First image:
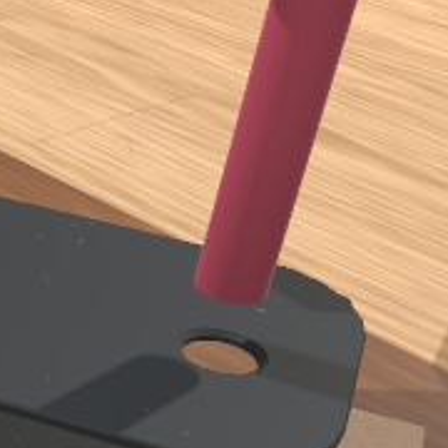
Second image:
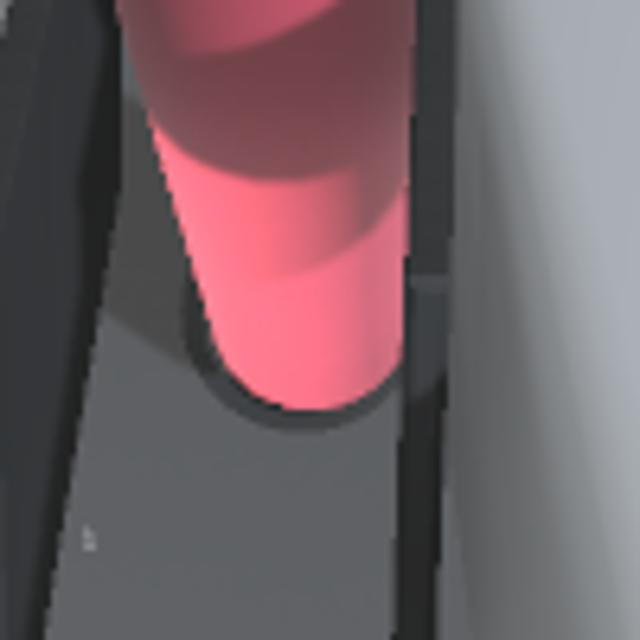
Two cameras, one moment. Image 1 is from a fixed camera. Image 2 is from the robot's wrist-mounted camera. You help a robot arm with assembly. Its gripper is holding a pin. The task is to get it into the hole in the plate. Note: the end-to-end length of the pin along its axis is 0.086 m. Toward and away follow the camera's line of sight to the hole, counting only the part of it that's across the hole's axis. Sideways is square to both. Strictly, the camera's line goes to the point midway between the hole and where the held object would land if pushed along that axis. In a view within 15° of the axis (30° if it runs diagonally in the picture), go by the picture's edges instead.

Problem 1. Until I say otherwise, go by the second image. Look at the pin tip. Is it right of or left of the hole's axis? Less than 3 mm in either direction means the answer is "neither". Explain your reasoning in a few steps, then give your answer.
Tip at [313, 309], hole at [304, 309]
Gap along the axis ≈ 9.9 mm
Pushed straight in, it lands at [317, 338]
Its miss has a component of 13.7 px right
Scale that way ≈ 18.19 px/mm
Offset = 13.7 / 18.19 = 0.8 mm
Final answer: neither
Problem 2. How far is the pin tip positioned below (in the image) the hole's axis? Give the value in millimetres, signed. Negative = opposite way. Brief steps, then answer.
Tip at [313, 309], hole at [304, 309]
Gap along the axis ≈ 9.9 mm
Pushed straight in, it lands at [317, 338]
Its miss has a component of 28.5 px down in the image
Scale that way ≈ 17.96 px/mm
Offset = 28.5 / 17.96 = 1.6 mm
Final answer: 1.6
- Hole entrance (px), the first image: [222, 350]
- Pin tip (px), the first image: [230, 287]
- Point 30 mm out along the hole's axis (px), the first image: [276, 163]
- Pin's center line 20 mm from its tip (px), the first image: [266, 160]
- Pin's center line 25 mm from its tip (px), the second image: [300, 216]
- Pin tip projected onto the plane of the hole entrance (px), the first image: [213, 344]
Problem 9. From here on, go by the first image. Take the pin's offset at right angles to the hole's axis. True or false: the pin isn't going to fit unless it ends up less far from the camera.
True
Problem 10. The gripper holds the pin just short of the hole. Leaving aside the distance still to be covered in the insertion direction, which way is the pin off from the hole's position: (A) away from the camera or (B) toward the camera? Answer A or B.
A
